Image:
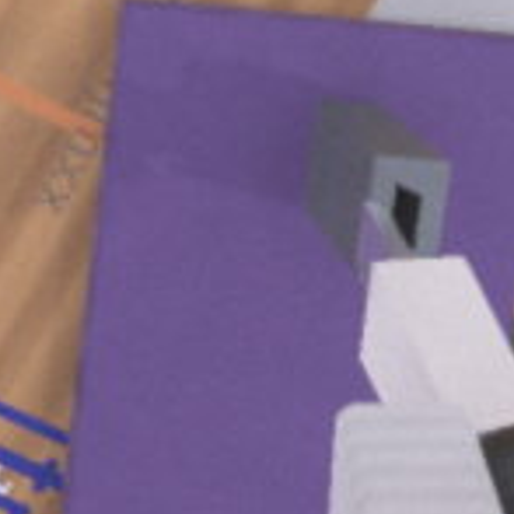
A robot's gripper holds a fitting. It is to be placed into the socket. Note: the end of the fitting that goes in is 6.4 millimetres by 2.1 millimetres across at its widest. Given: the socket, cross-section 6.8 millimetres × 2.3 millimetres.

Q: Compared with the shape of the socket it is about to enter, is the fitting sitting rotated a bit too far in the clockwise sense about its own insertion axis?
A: No
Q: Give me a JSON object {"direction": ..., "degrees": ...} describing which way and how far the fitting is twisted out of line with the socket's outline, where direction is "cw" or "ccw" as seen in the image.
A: {"direction": "ccw", "degrees": 6}
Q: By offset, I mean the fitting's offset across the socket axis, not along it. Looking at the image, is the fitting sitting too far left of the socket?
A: Yes
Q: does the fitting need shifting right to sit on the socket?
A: yes
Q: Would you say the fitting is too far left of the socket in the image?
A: Yes
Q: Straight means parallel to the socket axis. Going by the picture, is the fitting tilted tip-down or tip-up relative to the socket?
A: tip-up
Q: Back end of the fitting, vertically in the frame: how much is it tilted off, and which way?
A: 16°, down
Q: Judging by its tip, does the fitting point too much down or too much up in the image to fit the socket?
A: up
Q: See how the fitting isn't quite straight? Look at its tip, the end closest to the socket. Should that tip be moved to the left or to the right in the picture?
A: Right
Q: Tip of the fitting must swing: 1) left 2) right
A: 2
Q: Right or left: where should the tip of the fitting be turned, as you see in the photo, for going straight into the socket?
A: right
